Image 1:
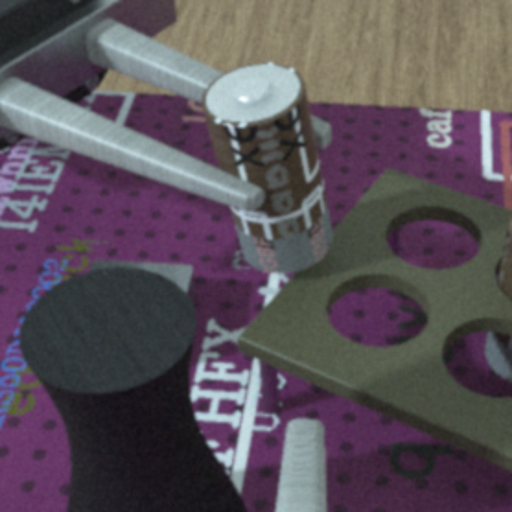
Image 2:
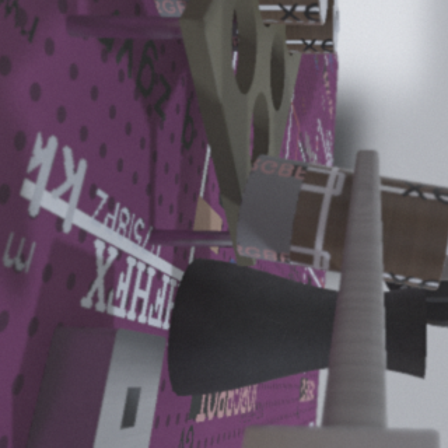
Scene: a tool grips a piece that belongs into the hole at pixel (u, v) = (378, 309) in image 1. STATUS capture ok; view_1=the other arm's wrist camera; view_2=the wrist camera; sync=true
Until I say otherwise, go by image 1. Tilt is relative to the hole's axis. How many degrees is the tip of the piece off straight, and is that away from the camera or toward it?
2°, away from the camera
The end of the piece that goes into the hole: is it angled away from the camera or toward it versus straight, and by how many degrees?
Away from the camera, 2°
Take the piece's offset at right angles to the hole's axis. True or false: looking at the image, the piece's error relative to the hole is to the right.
False
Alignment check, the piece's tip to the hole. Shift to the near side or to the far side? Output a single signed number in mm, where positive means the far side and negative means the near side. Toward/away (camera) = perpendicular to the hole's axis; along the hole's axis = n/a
-22.2
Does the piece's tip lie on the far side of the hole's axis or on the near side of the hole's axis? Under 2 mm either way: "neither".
Far side
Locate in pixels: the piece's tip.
(287, 242)
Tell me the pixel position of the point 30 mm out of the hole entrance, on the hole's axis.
(383, 222)
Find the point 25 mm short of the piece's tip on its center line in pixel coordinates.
(271, 172)
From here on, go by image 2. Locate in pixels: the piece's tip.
(251, 204)
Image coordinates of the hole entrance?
(260, 137)
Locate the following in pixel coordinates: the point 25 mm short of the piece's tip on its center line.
(346, 221)
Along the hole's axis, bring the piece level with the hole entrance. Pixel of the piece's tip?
(234, 203)
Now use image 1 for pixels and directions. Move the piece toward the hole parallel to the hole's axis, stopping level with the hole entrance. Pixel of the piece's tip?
(288, 253)
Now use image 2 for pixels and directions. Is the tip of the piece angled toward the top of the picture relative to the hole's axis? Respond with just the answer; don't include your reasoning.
Yes
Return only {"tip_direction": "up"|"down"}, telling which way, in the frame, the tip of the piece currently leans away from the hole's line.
{"tip_direction": "up"}
